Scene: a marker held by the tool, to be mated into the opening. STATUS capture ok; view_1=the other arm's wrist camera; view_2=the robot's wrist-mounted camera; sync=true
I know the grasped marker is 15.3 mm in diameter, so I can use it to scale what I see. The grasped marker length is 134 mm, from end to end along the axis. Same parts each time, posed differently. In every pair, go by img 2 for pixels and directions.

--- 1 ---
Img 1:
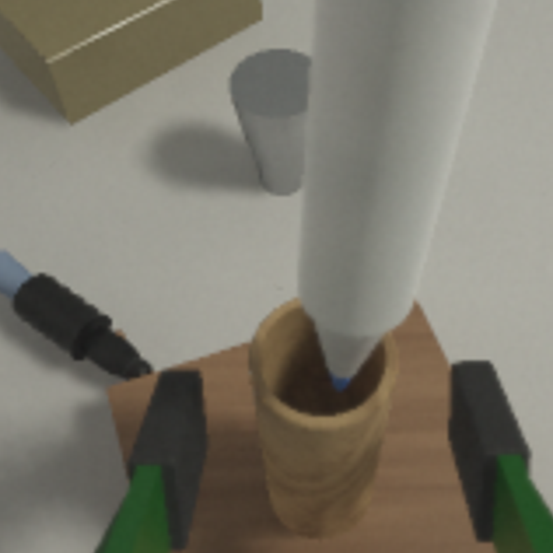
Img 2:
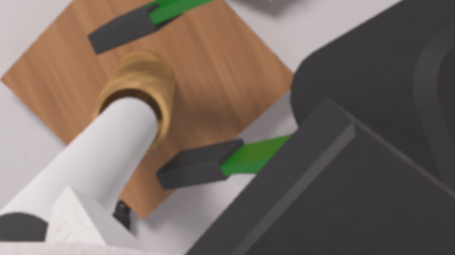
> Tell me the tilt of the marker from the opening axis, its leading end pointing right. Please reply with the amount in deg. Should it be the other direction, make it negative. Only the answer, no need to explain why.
5
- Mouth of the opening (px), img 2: [130, 120]
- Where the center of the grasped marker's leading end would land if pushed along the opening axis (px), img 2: [145, 105]

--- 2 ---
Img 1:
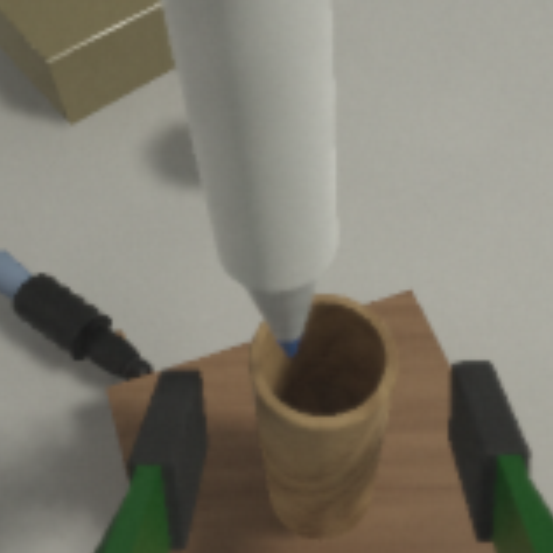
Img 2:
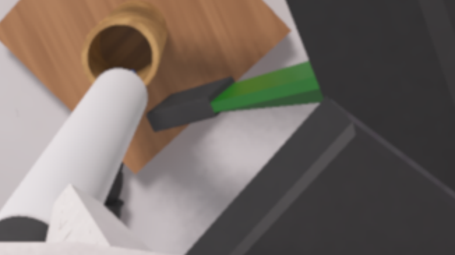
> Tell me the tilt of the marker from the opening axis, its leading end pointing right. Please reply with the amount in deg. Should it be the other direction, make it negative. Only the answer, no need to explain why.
3
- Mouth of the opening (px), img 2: [119, 57]
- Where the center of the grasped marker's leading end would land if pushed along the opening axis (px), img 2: [134, 69]

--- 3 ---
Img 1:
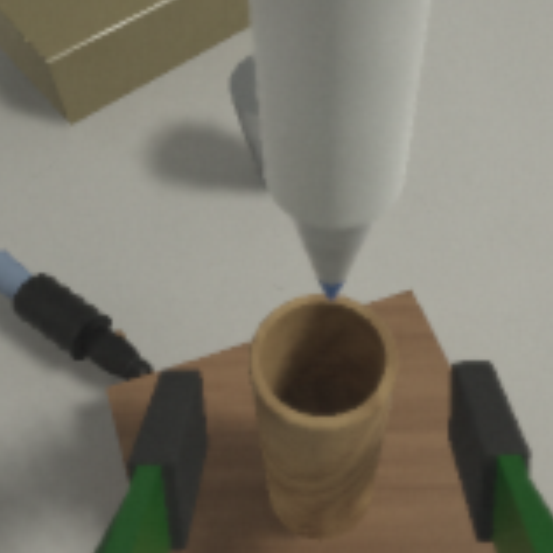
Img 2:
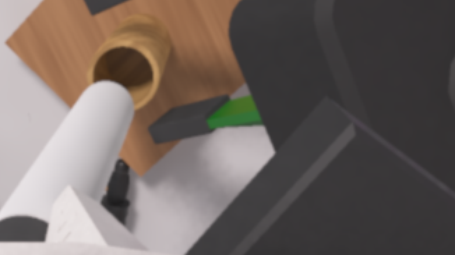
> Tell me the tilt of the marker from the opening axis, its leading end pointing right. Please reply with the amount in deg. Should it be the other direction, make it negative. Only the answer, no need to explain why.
0
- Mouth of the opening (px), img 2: [122, 77]
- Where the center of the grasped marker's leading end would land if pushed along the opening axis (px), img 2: [125, 72]
